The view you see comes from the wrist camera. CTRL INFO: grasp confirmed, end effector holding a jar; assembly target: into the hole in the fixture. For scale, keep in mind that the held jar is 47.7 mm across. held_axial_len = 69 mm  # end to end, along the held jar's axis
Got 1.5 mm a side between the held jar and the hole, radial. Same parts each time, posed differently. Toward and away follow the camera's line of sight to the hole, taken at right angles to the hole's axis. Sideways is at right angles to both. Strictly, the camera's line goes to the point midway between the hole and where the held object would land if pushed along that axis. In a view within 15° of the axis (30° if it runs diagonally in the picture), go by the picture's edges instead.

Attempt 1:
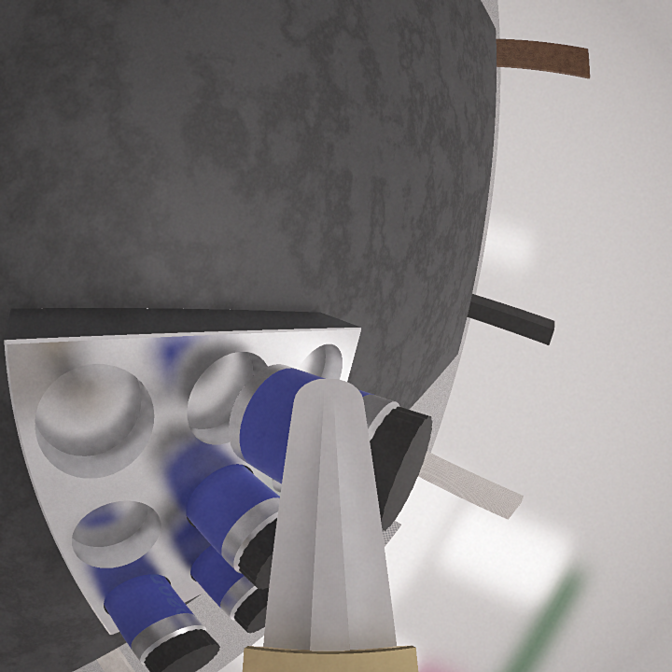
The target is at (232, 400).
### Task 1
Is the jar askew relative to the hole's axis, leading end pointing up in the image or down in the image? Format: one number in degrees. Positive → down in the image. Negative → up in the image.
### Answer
+7
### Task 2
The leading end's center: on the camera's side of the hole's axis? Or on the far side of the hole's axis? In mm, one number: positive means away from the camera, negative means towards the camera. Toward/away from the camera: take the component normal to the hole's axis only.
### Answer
+2.5

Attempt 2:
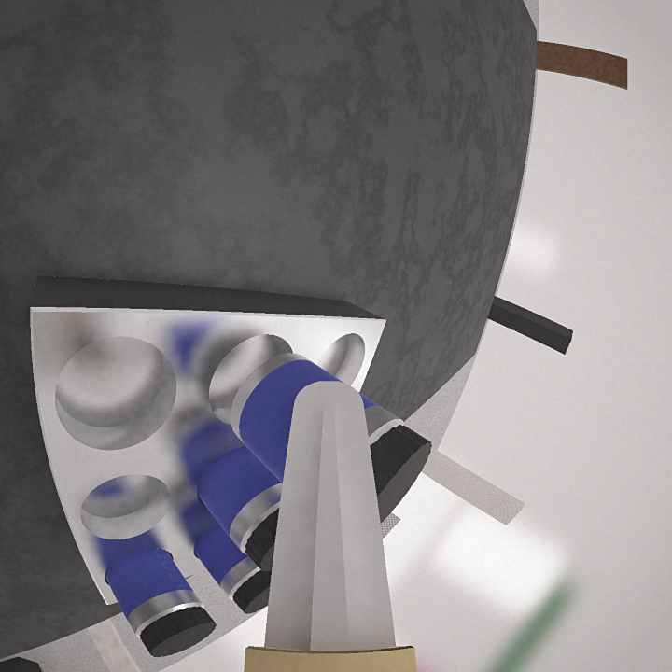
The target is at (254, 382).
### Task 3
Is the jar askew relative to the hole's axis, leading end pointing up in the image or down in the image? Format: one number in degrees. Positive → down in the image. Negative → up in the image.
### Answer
0
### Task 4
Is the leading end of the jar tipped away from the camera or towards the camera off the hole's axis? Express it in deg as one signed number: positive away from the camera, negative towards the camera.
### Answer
0
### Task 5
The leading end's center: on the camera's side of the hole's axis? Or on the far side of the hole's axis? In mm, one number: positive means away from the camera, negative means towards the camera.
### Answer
0.0

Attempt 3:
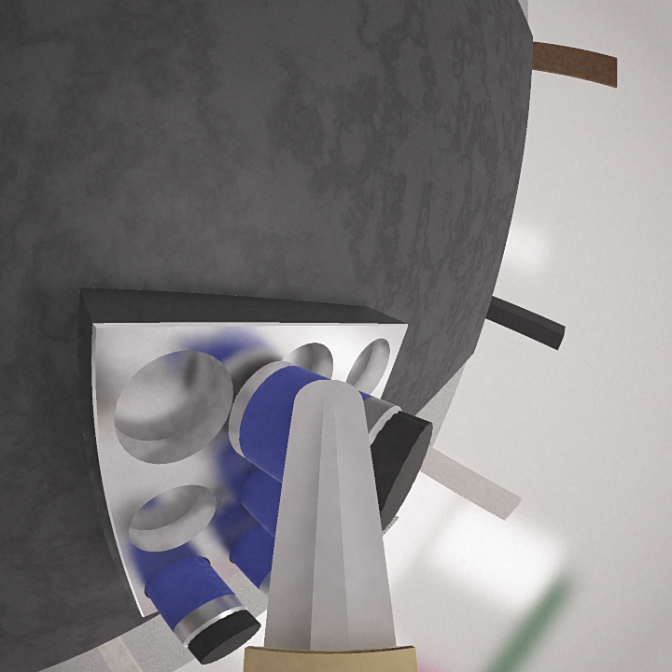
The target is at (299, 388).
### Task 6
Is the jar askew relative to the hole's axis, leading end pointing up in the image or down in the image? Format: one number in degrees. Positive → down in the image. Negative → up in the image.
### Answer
+9
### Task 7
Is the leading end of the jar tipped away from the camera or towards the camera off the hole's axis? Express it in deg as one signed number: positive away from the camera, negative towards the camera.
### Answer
0
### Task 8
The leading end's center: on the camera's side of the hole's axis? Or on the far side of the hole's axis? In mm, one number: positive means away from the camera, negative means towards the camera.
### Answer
-16.7

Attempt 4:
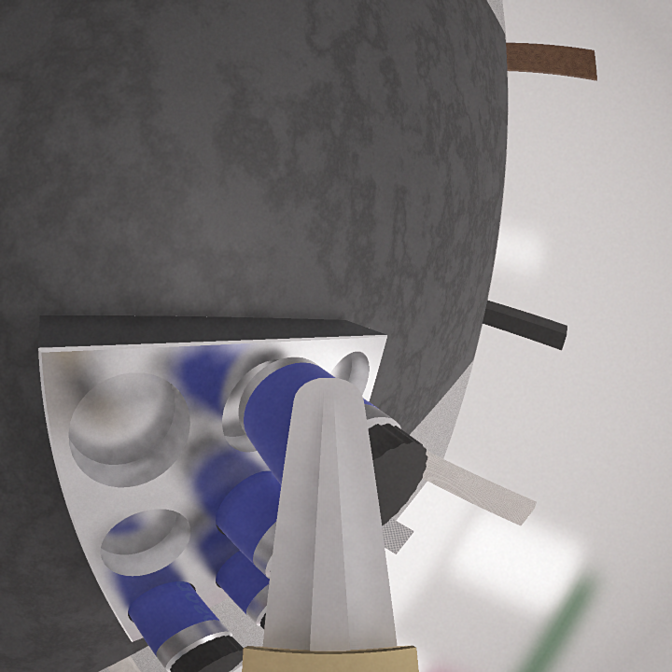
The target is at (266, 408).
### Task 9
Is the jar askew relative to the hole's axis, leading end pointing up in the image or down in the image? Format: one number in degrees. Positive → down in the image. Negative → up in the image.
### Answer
-10
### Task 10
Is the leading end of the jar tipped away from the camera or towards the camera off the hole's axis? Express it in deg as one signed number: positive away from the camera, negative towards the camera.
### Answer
+11
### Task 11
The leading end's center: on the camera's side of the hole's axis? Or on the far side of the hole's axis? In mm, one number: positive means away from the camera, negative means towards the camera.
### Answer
+0.6

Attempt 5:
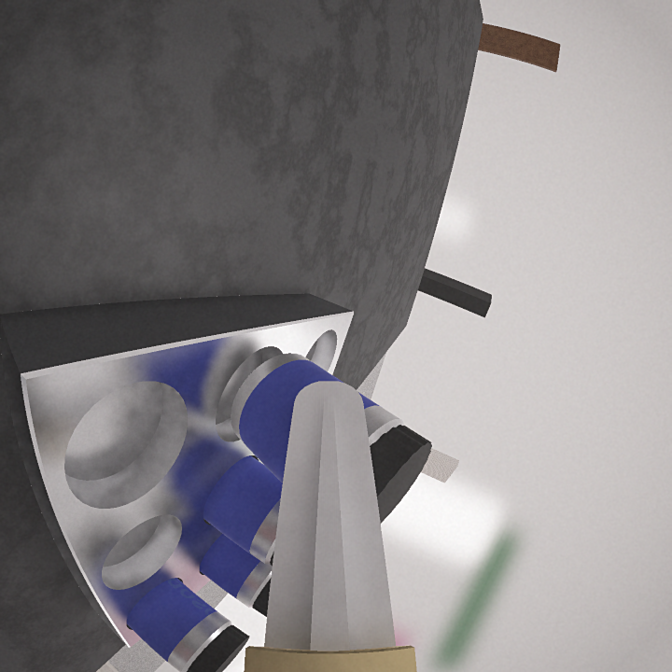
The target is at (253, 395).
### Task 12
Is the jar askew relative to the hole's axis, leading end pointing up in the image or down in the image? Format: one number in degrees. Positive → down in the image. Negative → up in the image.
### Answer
-9
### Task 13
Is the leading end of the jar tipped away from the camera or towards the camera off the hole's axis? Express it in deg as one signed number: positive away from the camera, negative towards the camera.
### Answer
+14
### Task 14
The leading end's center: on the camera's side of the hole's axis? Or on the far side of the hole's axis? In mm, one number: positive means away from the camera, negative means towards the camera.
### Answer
+0.2

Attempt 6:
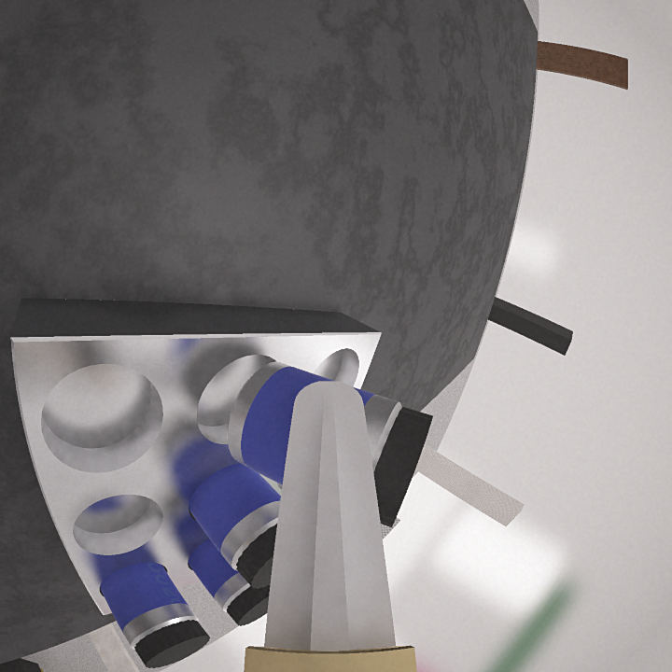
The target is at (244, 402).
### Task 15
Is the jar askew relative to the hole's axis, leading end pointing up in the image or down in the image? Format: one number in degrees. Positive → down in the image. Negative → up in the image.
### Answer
+17
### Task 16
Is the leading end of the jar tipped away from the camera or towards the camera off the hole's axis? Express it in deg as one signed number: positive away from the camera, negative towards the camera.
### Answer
-7
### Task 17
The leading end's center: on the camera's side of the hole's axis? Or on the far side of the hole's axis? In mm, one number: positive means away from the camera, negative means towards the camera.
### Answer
-4.2

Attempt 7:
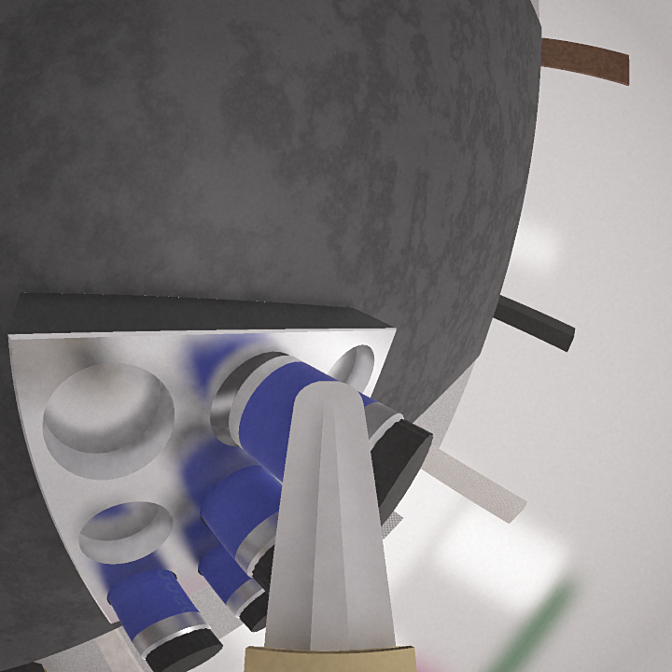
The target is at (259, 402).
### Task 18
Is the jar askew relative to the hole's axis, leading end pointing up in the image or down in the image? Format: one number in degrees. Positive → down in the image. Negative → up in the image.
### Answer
+5
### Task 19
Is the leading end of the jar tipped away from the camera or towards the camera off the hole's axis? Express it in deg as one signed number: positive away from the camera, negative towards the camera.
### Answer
-2
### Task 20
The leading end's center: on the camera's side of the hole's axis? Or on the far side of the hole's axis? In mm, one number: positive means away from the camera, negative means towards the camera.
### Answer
+2.0
